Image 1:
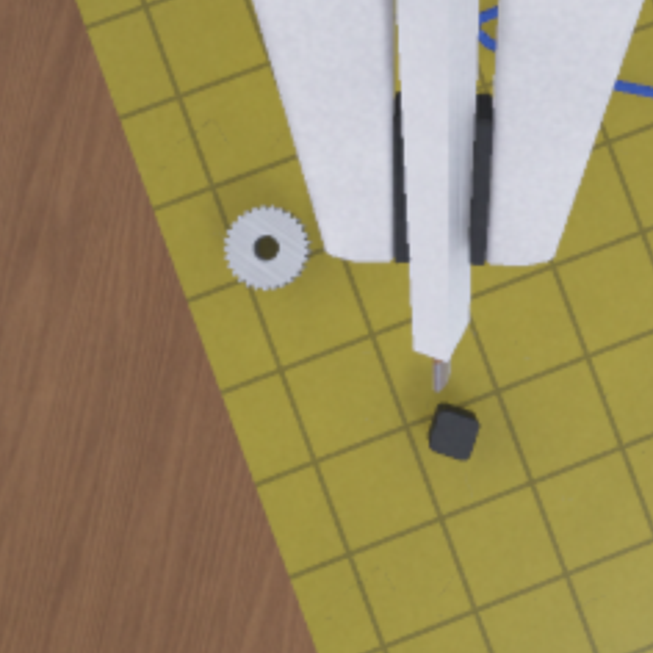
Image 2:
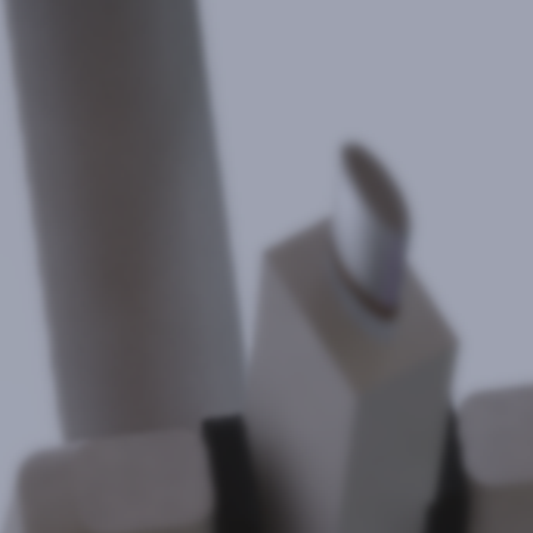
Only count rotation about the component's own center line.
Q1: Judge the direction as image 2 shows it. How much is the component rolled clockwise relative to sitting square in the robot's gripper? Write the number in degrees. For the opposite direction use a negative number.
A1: -22
